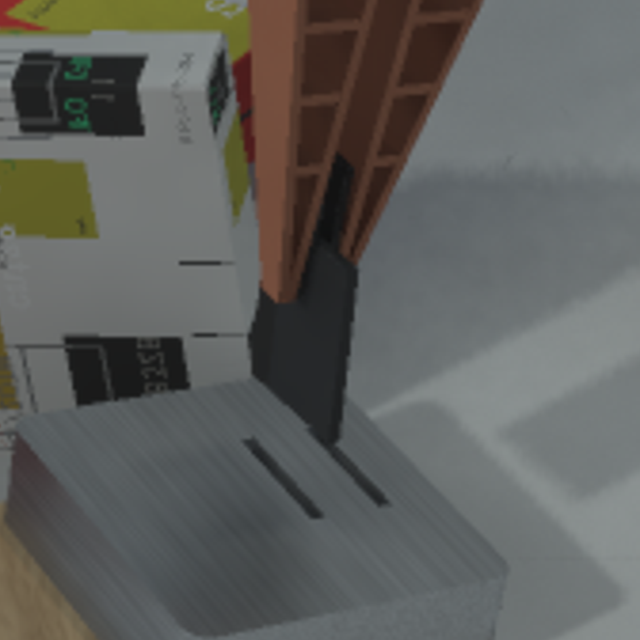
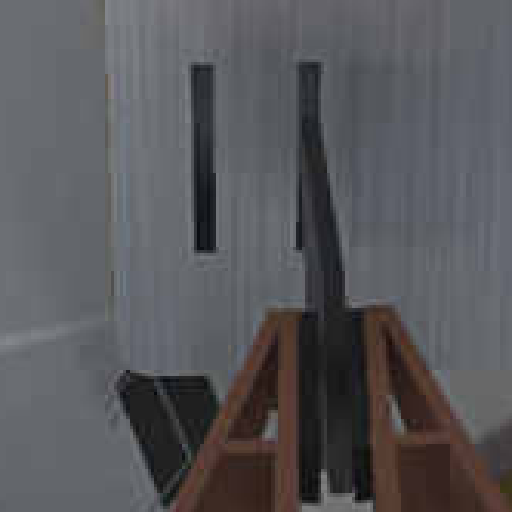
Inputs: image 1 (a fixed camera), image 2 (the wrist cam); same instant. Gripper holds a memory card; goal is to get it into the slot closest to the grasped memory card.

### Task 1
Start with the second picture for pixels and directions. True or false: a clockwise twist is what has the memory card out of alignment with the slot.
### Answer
False
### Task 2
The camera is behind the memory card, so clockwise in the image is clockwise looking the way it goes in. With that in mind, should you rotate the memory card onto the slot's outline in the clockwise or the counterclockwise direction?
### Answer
Rotate it in the clockwise direction.
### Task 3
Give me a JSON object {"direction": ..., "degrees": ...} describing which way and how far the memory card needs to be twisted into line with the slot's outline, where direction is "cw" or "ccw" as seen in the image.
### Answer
{"direction": "cw", "degrees": 2}
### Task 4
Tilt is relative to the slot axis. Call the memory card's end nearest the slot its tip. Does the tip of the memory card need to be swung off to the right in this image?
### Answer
Yes.
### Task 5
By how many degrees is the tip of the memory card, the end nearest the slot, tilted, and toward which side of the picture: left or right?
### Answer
2° to the left
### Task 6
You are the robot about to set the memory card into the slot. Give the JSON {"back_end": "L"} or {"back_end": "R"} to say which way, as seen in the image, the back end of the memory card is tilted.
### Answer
{"back_end": "R"}
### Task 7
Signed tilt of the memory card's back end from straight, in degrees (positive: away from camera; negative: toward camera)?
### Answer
+2°
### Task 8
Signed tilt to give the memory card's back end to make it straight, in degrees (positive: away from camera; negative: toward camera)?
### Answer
-2°
